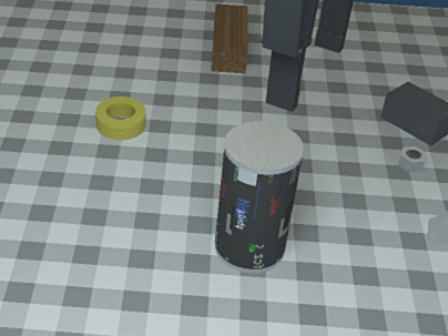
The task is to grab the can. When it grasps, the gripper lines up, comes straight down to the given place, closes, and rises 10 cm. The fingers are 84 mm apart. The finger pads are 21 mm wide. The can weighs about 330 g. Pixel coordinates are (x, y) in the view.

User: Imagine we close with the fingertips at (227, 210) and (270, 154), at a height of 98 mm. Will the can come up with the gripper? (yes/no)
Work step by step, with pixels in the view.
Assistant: Way in: a finger hits the can at (263, 129).
Answer: no
